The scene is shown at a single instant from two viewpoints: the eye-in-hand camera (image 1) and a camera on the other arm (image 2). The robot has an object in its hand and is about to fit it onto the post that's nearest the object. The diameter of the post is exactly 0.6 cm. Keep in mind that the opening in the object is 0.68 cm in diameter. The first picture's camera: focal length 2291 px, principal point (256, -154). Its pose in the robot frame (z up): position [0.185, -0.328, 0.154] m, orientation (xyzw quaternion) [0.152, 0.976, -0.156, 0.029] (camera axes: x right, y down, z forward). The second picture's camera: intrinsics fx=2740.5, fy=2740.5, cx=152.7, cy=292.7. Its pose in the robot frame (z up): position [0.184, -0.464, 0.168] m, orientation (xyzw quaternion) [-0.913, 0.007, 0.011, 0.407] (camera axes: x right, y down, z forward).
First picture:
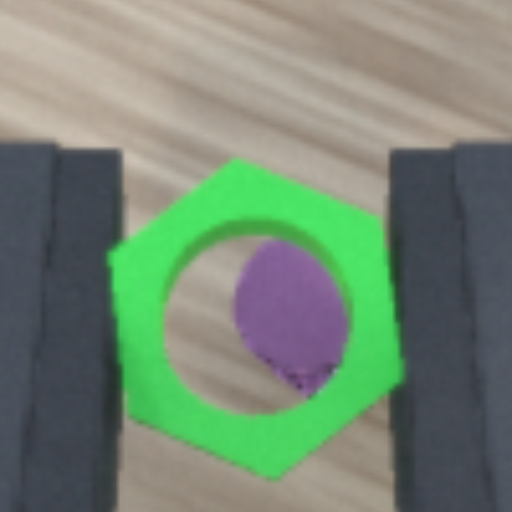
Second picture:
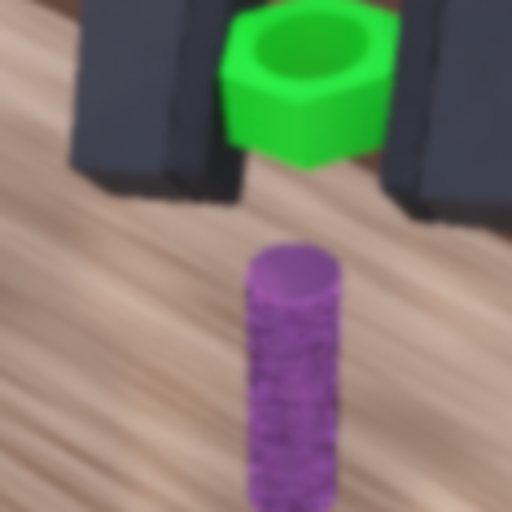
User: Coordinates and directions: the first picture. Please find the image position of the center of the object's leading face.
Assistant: (255, 328)
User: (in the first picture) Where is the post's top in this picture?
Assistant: (302, 301)
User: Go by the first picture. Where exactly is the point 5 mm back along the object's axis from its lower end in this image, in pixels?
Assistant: (255, 315)
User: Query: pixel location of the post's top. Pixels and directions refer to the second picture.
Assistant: (294, 271)
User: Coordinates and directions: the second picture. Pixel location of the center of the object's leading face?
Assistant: (318, 117)
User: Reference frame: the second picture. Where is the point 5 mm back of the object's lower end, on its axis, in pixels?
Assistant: (311, 46)
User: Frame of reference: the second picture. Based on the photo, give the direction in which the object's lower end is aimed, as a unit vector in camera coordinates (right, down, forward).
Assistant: [0.12, 0.76, 0.64]
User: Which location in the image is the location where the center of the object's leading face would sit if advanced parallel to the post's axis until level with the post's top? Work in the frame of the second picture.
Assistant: (316, 251)
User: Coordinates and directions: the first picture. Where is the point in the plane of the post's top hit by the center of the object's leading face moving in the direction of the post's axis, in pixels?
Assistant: (282, 352)
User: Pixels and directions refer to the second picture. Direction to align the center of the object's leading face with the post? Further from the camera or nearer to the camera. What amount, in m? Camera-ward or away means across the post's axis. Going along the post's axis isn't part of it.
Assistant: 0.0018 m nearer
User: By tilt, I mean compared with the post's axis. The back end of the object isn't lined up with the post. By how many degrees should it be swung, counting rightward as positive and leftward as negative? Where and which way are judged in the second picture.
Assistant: +6°
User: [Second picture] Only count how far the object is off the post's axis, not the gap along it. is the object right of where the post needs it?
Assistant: yes
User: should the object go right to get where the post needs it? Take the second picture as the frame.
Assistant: no
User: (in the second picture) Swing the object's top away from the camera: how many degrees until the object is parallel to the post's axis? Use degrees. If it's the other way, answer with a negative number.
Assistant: -2
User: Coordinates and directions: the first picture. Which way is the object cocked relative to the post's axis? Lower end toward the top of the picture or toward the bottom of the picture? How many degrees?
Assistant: 0 degrees
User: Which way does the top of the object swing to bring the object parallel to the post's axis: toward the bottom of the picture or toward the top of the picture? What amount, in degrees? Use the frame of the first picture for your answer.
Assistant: 0 degrees
